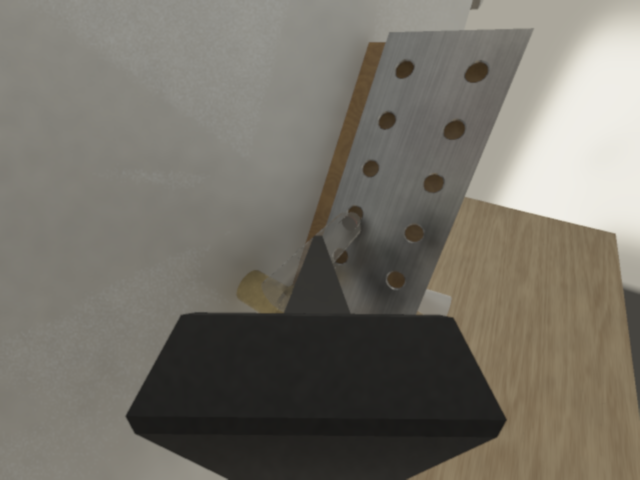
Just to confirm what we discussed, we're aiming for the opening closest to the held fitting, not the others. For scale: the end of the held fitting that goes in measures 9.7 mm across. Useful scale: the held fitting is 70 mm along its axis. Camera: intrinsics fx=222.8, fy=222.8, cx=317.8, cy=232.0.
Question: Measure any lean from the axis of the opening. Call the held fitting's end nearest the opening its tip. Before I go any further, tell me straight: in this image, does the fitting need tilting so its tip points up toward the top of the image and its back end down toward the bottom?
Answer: No
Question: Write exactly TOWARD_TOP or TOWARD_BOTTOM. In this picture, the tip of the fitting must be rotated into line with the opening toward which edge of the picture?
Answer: TOWARD_BOTTOM
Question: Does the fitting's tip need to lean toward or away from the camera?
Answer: It needs to lean away from the camera.
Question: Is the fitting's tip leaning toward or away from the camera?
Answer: It's leaning toward the camera.
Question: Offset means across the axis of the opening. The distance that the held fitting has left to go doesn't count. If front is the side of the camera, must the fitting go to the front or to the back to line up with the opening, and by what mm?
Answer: To the back, 1.4 mm.
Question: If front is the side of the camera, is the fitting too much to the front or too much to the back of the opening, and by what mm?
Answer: Too much to the front, 1.4 mm.
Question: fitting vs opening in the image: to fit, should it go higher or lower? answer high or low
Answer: high
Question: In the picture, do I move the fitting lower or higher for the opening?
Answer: Move it higher in the picture.
